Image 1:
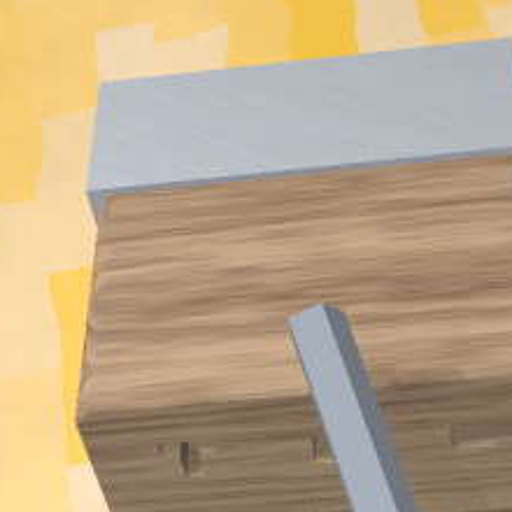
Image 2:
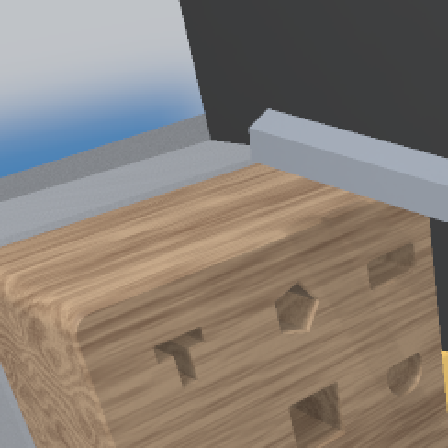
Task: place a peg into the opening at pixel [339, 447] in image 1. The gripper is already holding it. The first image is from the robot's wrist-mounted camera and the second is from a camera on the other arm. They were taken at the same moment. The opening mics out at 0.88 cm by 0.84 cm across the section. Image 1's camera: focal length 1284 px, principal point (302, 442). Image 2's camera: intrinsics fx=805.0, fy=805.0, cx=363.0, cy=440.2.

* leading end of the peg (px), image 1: (314, 320)
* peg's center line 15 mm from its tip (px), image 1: (347, 414)
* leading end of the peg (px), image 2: (264, 137)
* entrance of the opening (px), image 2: (297, 310)
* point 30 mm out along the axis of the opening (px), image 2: (417, 352)
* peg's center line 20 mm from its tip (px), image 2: (372, 170)
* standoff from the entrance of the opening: 1 mm
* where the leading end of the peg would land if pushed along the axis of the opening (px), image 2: (259, 137)
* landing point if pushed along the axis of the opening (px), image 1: (314, 313)
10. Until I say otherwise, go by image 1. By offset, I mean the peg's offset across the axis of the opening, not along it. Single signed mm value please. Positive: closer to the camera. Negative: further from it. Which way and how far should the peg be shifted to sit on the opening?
-29
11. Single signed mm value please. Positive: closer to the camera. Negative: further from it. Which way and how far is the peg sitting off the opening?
29
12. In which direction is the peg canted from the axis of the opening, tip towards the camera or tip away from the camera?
towards
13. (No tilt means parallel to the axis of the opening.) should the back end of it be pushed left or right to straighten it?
left
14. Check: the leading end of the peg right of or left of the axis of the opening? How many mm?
left, 3 mm
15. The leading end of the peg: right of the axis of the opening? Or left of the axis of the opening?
left
